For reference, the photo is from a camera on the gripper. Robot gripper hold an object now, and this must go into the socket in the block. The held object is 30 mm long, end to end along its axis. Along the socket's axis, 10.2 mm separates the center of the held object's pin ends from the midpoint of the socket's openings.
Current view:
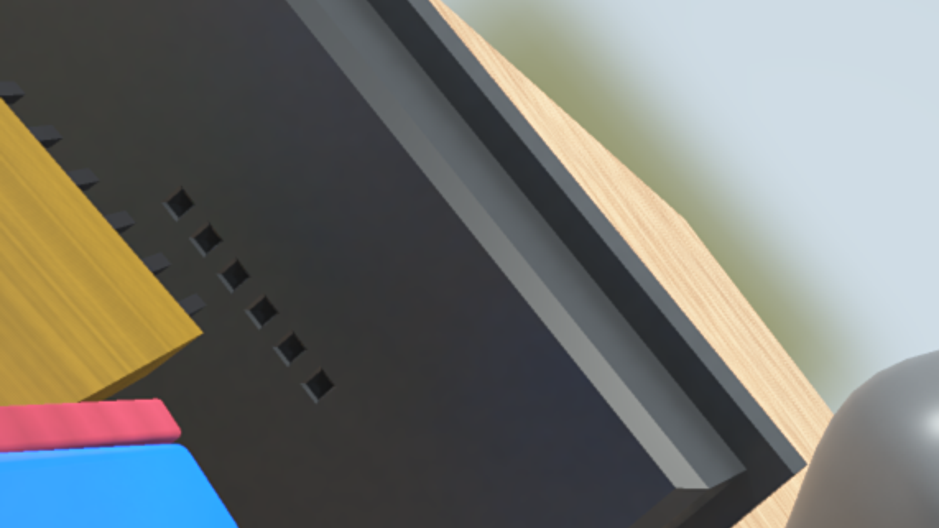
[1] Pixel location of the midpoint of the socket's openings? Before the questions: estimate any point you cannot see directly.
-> [247, 293]
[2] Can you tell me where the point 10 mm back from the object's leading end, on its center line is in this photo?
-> [32, 217]
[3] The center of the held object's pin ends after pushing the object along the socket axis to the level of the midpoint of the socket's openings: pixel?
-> [194, 217]
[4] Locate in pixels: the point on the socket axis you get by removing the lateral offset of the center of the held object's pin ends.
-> [164, 285]
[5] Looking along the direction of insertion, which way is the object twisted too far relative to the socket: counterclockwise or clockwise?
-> clockwise
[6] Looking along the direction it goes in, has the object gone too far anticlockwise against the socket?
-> No
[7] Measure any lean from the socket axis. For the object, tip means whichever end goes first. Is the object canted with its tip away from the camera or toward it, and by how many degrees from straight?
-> Tip away from the camera, 13°
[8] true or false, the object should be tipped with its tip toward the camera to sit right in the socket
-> true
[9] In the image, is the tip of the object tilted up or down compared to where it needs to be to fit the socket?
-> up
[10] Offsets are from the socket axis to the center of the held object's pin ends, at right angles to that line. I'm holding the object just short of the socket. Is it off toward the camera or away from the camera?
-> It's off away from the camera.
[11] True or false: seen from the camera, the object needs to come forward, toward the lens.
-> True
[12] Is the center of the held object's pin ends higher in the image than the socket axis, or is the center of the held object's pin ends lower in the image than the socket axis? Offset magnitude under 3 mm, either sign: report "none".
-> higher
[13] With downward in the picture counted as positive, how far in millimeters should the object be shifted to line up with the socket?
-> +5 mm
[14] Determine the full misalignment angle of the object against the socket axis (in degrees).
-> 17
